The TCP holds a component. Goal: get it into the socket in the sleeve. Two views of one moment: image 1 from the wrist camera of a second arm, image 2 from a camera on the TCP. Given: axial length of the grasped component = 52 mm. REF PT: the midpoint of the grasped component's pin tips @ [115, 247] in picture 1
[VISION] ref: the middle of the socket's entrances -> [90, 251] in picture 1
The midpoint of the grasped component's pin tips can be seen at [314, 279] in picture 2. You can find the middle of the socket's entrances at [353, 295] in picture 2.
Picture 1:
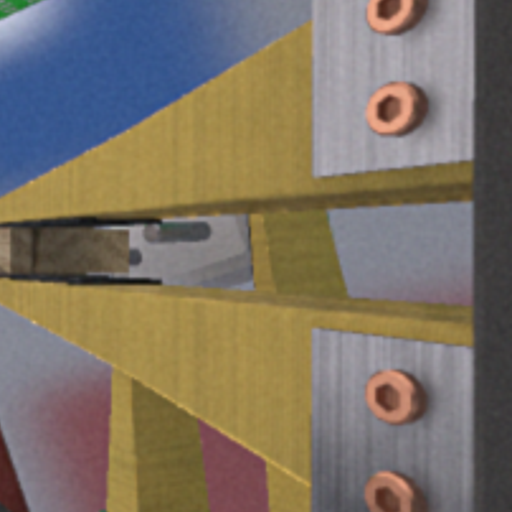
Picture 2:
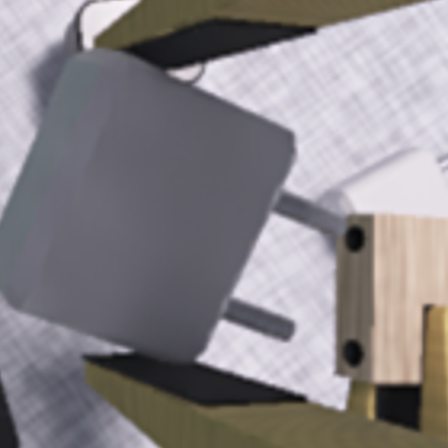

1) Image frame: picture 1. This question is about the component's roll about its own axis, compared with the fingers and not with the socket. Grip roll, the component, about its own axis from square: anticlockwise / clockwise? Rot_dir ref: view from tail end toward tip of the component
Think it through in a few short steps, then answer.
Across its tip, its midline runs from [113, 238] to [118, 256]
Square in the fingers, that would run from [114, 238] to [116, 257]
So it's rolled about 14° clockwise
Answer: clockwise
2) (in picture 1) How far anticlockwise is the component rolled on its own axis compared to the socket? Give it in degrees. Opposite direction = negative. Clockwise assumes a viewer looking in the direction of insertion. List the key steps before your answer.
Across its tip, its midline runs from [113, 238] to [118, 256]
Matched to the socket, that would run from [115, 237] to [115, 257]
So it's rolled about 18° clockwise
Answer: -18
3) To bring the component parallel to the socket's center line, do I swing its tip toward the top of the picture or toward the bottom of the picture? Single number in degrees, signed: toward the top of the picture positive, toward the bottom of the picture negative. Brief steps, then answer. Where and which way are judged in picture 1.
Tip at [115, 247]
30 mm back along its center line: [201, 242]
If it were straight, that would be at [231, 248]
The difference has a component of 5.7 px toward the top of the picture
At about 4.32 px/mm, that's 5.7 / 4.32 = 1.3 mm
Its tail end leans asin(1.3 / 30) = 2° that way, so its tip points toward the bottom of the picture
Answer: +2
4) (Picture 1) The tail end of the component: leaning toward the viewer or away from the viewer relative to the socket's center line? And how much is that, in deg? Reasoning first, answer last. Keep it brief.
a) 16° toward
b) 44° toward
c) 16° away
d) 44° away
Tip at [115, 247]
30 mm back along its center line: [201, 242]
If it were straight, that would be at [231, 248]
The difference has a component of 25.9 px away from the viewer
At about 3.08 px/mm, that's 25.9 / 3.08 = 8.4 mm
Its tail end leans asin(8.4 / 30) = 16° that way, so its tip points toward the viewer
Answer: c
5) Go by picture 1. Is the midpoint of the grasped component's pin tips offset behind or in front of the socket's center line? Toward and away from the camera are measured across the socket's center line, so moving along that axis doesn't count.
behind
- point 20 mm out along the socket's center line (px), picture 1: [172, 251]
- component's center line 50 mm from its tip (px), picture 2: [50, 173]
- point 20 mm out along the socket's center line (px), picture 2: [256, 292]
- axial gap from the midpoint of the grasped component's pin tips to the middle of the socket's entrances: 7.6 mm
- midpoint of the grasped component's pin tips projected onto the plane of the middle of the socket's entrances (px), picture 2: [350, 281]
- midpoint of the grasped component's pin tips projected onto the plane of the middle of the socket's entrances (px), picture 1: [84, 247]
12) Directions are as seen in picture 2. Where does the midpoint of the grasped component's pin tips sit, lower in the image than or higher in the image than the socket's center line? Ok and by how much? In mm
higher, 2.4 mm
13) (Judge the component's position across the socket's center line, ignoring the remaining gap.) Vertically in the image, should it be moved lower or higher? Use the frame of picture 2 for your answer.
Lower
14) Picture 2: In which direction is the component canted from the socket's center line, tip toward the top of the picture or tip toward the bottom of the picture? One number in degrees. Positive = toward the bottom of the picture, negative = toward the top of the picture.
+16
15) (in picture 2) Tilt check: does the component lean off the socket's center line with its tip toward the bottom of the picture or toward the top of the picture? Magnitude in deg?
down, 16°
